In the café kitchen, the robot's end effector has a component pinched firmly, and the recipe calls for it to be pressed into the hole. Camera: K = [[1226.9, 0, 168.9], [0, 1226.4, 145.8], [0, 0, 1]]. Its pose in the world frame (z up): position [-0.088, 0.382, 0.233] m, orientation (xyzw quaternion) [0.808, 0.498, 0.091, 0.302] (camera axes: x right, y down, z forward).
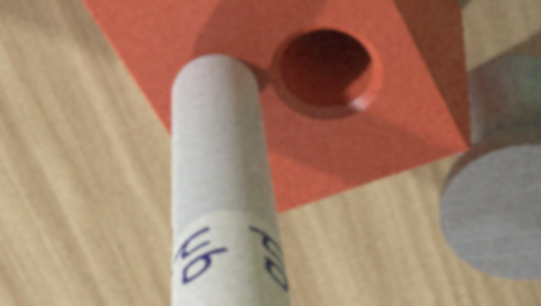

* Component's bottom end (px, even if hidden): (215, 92)
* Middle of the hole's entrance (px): (325, 73)
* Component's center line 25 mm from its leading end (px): (220, 158)
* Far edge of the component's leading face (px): (211, 126)
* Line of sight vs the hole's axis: 32°
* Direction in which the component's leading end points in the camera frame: [0.00, -0.46, 0.89]
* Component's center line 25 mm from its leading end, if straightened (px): (195, 176)
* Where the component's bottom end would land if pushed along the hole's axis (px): (216, 87)
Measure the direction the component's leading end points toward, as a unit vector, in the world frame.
[0.05, -0.21, -0.98]
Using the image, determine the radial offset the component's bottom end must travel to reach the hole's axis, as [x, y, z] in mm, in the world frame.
[5.3, 19.0, 0.0]
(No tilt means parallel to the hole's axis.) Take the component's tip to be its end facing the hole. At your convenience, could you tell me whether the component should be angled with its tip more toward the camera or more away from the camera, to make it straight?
Toward
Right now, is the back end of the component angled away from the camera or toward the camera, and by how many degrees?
Toward the camera, 9 degrees
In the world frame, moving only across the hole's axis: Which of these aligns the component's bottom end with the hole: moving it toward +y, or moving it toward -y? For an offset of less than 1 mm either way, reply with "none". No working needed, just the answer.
+y
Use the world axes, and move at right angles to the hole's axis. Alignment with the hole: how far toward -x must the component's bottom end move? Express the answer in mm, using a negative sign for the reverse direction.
-5.3
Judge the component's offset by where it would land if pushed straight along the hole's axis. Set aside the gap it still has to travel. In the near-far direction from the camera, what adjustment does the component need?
Move it nearer the camera.
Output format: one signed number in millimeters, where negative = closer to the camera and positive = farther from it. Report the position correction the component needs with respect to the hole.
-6.4
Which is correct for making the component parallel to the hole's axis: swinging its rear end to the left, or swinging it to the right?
Left
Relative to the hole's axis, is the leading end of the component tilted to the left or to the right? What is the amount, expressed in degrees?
8° left
